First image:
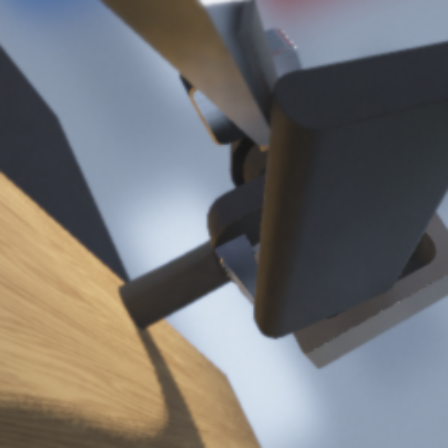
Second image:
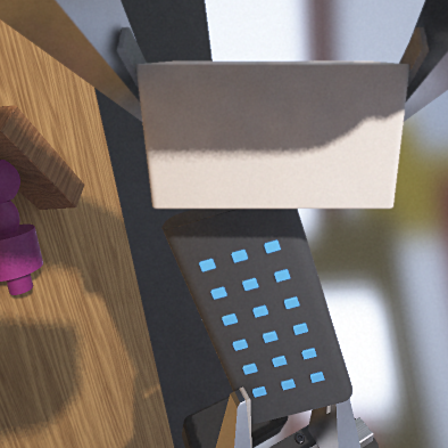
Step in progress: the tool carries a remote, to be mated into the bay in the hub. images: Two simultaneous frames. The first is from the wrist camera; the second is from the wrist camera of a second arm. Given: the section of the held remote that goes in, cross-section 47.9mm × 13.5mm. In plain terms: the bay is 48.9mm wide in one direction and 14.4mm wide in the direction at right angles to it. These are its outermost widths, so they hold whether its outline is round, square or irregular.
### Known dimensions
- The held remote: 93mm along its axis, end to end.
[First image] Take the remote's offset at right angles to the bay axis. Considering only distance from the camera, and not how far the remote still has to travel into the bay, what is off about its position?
It is too close to the camera

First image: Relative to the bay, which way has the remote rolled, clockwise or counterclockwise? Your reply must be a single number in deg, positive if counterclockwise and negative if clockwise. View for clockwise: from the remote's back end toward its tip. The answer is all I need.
-0.9

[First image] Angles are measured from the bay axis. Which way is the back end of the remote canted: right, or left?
It's canted right.

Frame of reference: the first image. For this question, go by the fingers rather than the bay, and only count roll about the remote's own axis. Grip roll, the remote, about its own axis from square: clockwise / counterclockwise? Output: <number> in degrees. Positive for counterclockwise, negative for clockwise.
+29.4

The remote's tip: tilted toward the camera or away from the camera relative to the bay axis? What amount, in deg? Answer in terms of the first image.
6.5° toward

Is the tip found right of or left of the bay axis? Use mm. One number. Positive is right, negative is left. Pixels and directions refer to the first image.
-16.0

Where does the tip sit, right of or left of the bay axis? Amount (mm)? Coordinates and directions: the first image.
16.0 mm left

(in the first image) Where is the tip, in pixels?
(327, 295)

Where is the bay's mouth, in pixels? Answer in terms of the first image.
(372, 272)

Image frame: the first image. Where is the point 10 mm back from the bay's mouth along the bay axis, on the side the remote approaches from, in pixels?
(371, 263)

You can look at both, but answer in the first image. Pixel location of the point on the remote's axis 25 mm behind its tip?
(340, 258)

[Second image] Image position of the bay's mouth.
(275, 175)

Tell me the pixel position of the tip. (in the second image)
(226, 205)

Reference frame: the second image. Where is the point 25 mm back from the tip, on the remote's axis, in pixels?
(248, 264)

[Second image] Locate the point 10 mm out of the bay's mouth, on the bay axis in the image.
(275, 203)

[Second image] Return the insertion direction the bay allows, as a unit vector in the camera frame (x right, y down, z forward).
[0.00, -0.95, -0.32]

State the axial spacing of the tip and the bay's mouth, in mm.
12.3

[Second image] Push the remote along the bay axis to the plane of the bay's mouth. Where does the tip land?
(224, 172)

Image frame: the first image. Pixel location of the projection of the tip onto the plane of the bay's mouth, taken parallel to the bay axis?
(331, 305)

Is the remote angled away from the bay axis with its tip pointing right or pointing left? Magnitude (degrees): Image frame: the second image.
17.0° left

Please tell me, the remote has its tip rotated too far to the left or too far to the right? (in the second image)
Too far to the left.
